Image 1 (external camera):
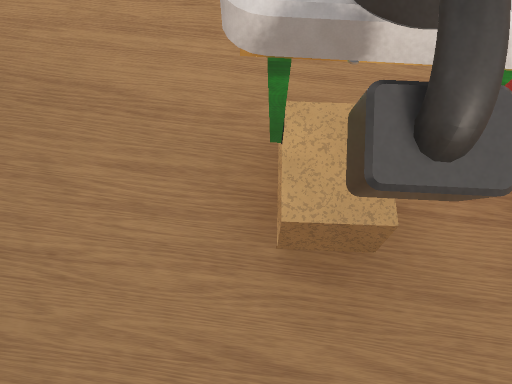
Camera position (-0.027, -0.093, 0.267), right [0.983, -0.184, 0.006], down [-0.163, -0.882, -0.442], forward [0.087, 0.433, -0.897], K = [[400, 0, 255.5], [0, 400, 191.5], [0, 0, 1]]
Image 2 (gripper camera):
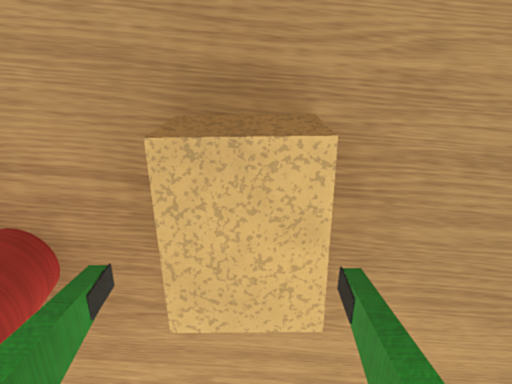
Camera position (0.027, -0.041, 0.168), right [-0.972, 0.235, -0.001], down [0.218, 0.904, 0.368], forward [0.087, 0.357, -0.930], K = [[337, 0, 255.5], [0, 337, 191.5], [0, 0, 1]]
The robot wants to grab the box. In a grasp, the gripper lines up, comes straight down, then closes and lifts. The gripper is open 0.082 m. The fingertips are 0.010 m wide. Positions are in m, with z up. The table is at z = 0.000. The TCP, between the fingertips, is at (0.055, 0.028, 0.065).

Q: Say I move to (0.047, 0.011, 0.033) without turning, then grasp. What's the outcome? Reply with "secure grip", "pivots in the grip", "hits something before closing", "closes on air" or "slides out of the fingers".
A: secure grip

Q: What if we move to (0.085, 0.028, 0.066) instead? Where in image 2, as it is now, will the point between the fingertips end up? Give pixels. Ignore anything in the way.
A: (146, 293)

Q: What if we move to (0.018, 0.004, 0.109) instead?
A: (349, 274)
